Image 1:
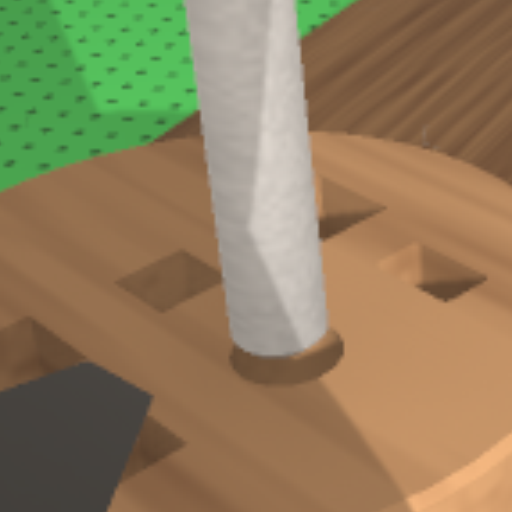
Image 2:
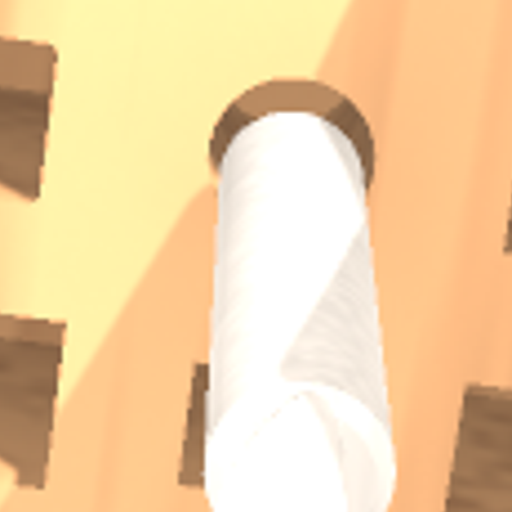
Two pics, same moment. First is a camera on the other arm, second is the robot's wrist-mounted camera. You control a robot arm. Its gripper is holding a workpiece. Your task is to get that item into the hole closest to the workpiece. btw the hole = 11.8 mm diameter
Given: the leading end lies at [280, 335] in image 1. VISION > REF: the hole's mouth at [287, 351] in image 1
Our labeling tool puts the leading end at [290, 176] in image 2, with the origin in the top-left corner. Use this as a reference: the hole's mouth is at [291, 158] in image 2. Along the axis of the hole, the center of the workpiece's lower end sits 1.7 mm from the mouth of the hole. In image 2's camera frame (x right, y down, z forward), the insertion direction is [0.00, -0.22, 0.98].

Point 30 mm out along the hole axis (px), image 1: [256, 91]
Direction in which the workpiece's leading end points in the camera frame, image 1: [0.06, 0.89, 0.45]
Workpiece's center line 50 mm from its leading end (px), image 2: [299, 477]
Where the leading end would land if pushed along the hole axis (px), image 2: [290, 169]
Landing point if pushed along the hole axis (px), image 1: [282, 349]
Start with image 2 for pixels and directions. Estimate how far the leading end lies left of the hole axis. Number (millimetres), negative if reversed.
0.1
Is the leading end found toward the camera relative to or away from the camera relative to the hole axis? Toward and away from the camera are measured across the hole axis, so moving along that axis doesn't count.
Away
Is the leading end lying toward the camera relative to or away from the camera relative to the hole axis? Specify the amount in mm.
Away, 0.8 mm
